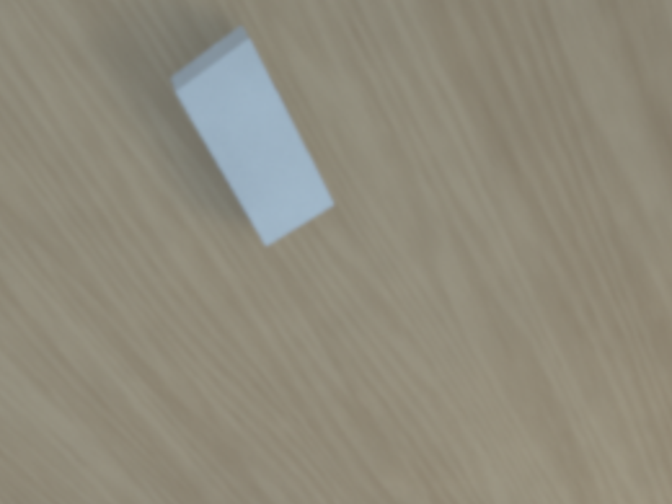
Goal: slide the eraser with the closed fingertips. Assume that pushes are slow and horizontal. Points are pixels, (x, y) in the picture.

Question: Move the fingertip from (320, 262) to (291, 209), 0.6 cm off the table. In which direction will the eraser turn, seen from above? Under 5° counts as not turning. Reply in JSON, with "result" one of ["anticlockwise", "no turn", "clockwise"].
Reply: {"result": "no turn"}
